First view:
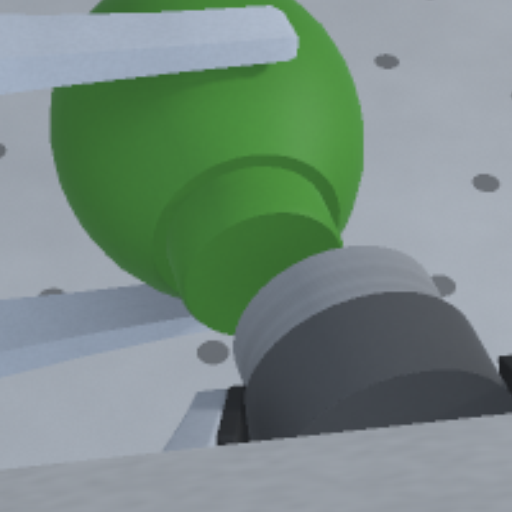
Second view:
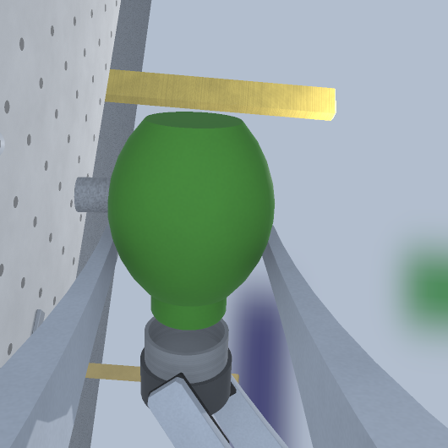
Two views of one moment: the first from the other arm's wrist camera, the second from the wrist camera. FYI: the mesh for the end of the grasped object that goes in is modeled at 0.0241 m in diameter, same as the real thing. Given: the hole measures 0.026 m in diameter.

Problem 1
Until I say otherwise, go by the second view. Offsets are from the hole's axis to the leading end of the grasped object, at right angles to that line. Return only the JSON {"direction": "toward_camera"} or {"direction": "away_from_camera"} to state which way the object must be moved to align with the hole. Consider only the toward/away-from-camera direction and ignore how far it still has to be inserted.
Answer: {"direction": "away_from_camera"}
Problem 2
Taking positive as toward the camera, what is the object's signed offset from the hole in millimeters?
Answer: +6.7 mm
